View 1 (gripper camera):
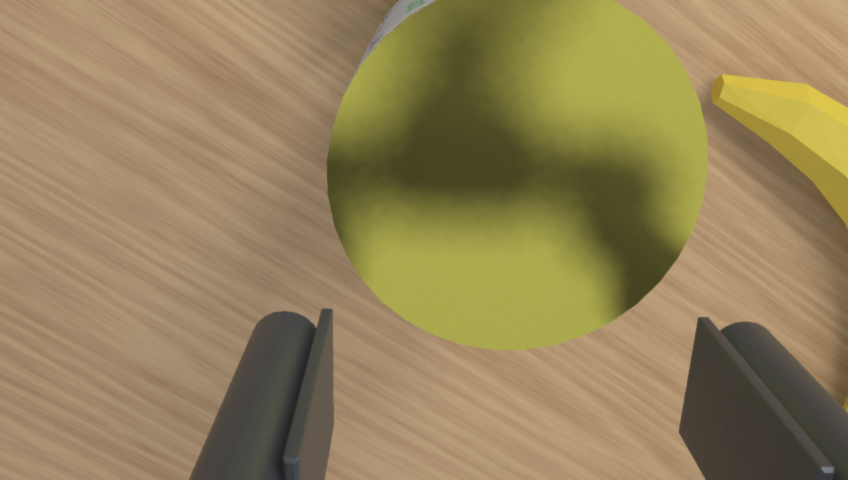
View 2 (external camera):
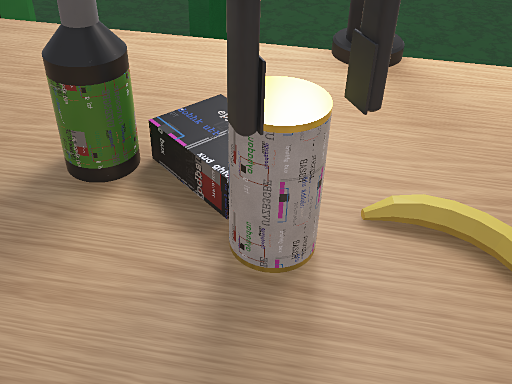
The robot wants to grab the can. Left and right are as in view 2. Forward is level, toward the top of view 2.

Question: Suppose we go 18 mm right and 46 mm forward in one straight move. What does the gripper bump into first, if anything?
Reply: Nothing
